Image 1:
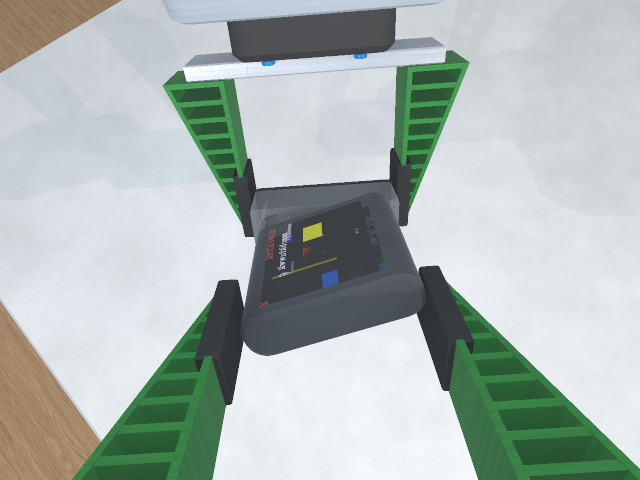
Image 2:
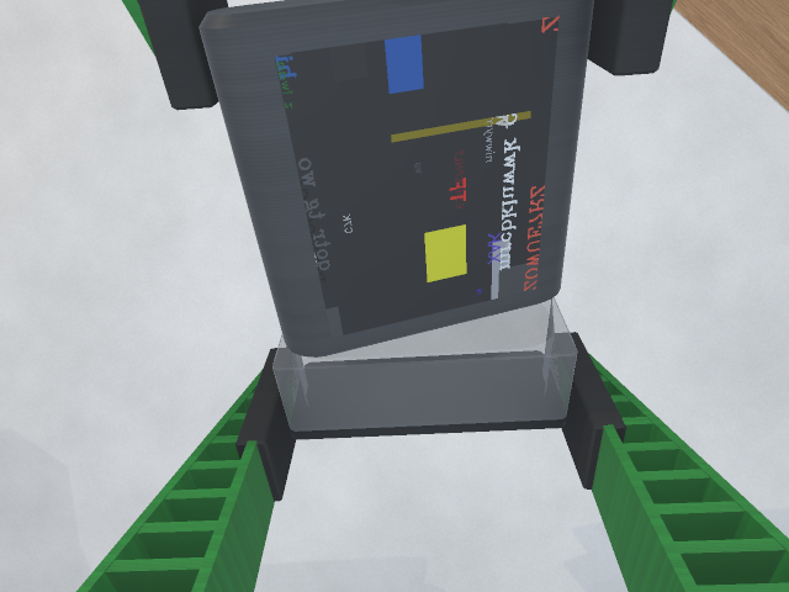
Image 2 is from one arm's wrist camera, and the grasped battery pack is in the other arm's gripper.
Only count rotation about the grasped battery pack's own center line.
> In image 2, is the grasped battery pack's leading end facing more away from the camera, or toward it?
away
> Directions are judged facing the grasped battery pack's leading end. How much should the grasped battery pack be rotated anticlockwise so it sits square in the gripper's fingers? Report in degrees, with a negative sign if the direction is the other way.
16
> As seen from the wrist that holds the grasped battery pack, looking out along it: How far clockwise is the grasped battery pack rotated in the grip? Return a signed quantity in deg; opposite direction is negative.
-16
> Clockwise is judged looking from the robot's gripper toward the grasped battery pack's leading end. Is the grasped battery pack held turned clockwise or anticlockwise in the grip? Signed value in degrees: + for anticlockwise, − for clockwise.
16
